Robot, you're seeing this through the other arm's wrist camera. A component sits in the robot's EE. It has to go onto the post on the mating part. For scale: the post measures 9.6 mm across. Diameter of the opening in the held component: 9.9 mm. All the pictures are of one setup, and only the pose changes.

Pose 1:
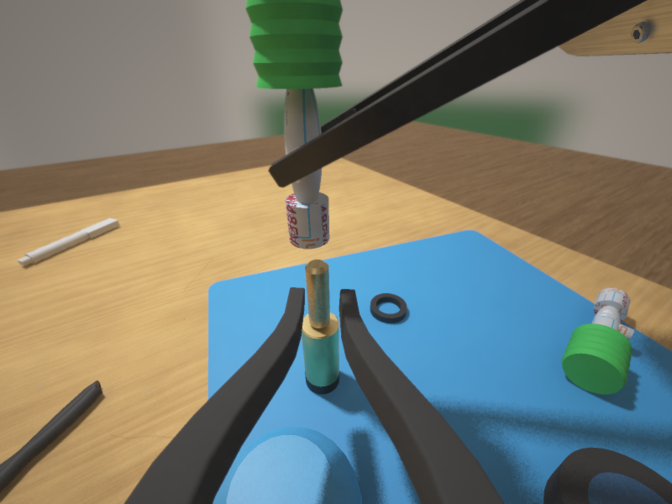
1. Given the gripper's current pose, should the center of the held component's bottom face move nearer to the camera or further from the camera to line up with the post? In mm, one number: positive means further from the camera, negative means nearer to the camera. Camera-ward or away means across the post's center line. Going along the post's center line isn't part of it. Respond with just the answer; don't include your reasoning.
-2.2
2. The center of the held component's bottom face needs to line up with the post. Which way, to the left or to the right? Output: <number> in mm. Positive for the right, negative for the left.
2.2
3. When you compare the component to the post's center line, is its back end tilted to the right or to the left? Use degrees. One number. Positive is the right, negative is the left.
0
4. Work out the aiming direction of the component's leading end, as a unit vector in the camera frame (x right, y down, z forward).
[0.01, 0.84, 0.54]

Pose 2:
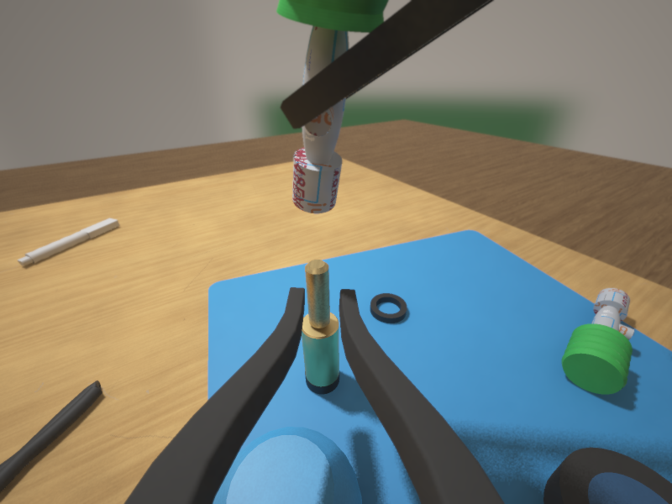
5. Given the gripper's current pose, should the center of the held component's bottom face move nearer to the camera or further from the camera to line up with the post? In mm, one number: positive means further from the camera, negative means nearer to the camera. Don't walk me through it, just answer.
-1.5
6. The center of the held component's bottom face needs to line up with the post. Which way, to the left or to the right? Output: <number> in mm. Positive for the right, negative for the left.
-0.3
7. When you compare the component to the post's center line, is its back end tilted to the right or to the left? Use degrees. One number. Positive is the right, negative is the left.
7
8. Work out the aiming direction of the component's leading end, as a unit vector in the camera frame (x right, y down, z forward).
[-0.13, 0.69, 0.71]

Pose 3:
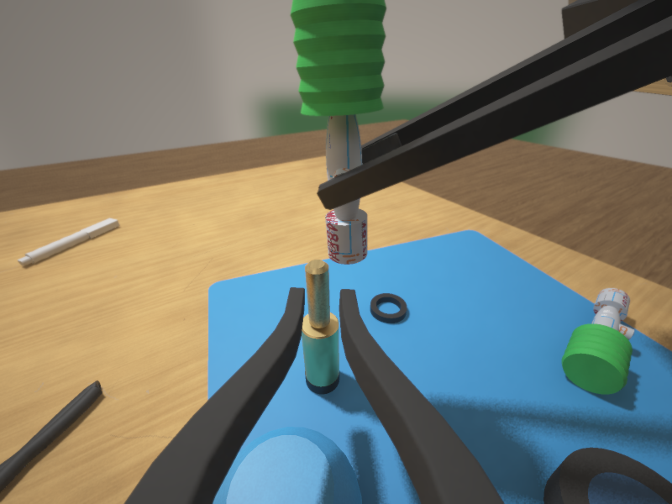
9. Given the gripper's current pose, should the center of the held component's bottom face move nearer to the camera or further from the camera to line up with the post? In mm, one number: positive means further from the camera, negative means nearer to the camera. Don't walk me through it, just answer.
-0.6
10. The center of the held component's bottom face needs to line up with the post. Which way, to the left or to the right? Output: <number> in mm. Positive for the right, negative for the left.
-12.3
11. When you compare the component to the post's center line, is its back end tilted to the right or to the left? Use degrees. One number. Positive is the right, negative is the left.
-3
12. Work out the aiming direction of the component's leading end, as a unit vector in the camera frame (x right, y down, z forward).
[0.05, 0.85, 0.53]

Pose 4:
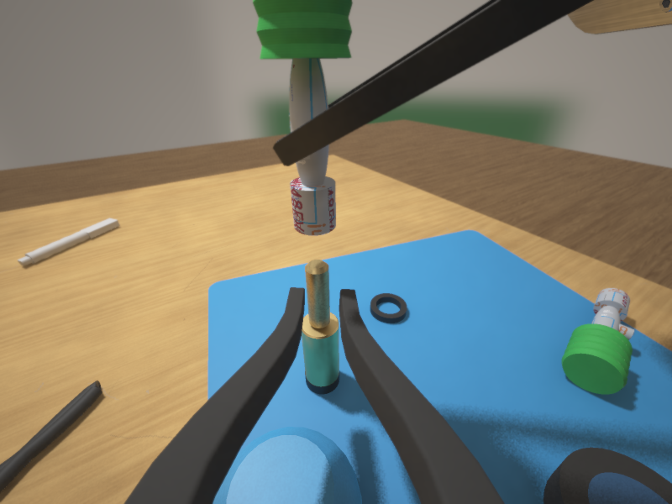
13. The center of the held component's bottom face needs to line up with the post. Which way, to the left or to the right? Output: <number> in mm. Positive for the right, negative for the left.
-0.2
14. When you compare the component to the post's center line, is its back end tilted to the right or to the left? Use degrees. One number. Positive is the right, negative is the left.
0
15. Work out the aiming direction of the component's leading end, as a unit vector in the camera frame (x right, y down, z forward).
[0.01, 0.84, 0.54]

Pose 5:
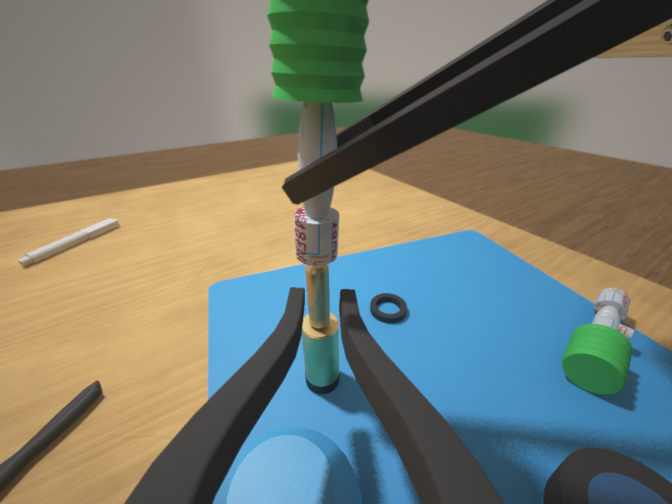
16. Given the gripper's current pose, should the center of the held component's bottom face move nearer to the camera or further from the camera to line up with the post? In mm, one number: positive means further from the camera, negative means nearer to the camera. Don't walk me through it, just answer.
5.2
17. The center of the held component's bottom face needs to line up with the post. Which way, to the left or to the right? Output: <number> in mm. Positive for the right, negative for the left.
-0.1
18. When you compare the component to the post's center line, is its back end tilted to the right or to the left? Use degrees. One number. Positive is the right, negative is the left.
3
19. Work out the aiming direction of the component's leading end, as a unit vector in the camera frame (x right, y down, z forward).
[-0.04, 0.85, 0.53]

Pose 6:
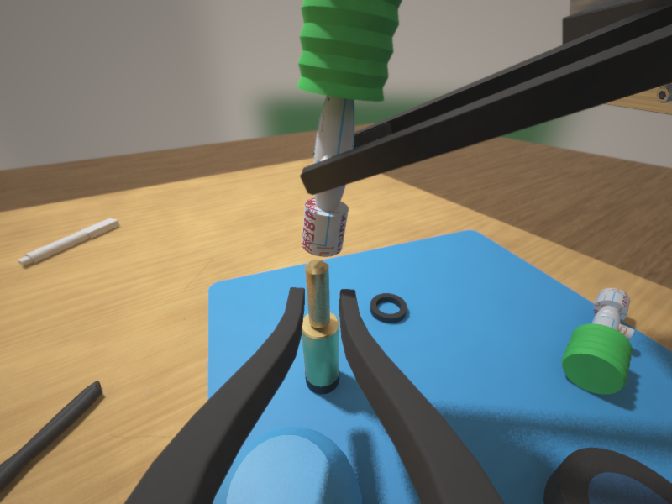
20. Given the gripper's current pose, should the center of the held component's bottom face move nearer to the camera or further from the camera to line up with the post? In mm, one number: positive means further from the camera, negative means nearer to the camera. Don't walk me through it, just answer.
1.3
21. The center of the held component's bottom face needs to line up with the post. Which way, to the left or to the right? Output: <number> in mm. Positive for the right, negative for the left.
-2.3
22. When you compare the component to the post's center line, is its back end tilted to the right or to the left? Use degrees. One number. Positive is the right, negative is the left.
8
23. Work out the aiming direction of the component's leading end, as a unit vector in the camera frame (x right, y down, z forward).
[-0.13, 0.83, 0.54]
